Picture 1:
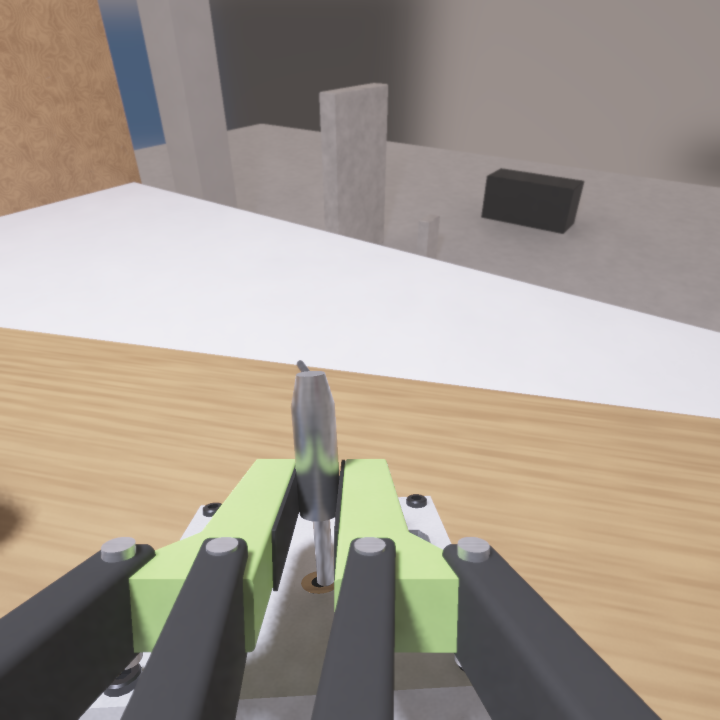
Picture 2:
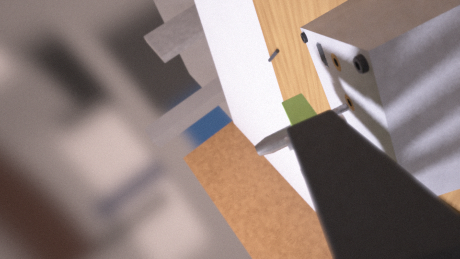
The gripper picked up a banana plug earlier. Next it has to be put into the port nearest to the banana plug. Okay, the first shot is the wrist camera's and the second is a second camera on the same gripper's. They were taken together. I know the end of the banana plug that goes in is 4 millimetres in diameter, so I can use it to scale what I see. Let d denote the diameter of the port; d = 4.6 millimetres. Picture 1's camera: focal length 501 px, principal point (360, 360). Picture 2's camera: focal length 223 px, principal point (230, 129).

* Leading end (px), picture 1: (326, 582)
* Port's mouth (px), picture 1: (320, 581)
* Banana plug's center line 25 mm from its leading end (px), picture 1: (318, 482)
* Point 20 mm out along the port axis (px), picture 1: (317, 504)
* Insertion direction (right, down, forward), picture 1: [0.02, 0.99, 0.15]
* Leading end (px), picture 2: (347, 106)
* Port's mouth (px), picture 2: (349, 102)
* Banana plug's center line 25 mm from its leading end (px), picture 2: (300, 129)
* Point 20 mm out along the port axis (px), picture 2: (311, 119)
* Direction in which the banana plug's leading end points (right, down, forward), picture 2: [0.85, -0.46, -0.25]
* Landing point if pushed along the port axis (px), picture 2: (353, 103)
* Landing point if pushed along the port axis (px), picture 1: (326, 593)

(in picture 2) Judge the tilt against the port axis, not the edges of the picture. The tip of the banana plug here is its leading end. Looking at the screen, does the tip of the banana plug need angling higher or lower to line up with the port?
Lower

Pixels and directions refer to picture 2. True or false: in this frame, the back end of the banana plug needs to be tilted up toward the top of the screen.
True

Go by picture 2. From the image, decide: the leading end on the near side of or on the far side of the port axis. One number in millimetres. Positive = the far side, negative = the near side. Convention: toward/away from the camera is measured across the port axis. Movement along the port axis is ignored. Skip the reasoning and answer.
-4.7

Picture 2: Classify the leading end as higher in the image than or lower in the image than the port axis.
Lower

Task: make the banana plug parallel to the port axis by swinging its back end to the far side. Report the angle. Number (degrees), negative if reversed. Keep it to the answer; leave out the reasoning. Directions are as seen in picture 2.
0

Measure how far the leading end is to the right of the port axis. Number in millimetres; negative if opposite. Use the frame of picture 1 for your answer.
1.3

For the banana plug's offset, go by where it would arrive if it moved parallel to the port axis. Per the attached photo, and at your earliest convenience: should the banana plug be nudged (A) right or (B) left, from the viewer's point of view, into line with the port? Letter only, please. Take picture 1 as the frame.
B

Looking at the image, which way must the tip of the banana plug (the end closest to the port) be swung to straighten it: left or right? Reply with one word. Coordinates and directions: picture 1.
left

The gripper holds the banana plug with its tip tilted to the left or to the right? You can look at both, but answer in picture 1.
The tip is tilted to the right.
